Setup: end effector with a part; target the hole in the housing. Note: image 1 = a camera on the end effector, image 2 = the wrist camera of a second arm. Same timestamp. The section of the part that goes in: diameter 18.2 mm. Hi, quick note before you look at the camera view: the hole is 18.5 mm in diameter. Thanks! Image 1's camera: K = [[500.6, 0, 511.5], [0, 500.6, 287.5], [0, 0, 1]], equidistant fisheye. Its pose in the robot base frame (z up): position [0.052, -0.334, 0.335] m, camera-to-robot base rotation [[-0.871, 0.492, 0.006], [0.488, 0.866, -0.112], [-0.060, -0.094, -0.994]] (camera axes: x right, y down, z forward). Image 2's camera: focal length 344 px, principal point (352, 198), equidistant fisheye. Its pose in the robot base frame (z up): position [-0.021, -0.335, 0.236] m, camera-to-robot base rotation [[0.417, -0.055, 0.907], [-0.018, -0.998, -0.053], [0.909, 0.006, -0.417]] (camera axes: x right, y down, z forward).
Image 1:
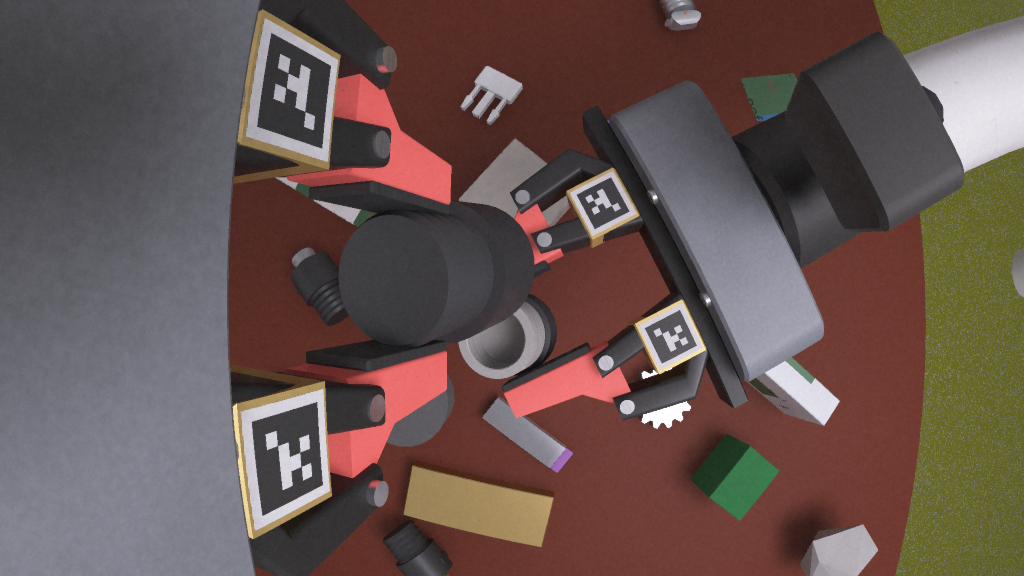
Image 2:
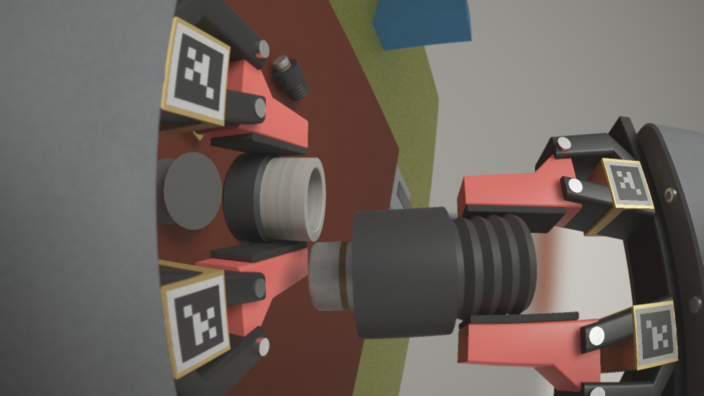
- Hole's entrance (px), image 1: (495, 338)
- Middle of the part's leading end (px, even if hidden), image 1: (490, 262)
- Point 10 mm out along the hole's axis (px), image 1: (482, 342)
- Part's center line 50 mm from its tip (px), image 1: (401, 278)
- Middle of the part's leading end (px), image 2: (316, 276)
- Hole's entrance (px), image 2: (316, 199)
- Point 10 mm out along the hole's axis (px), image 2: (350, 200)
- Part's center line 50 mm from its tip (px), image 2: (502, 265)
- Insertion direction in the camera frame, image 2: [-0.99, -0.03, 0.15]
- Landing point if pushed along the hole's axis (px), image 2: (305, 275)
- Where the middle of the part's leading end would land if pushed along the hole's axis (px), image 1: (494, 263)
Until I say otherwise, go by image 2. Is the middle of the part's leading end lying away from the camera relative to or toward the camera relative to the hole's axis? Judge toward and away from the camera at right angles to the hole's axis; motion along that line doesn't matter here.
Toward
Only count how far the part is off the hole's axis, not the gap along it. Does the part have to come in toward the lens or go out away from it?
out
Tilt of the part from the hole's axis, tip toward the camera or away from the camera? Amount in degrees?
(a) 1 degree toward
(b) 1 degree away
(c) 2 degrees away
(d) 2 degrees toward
d
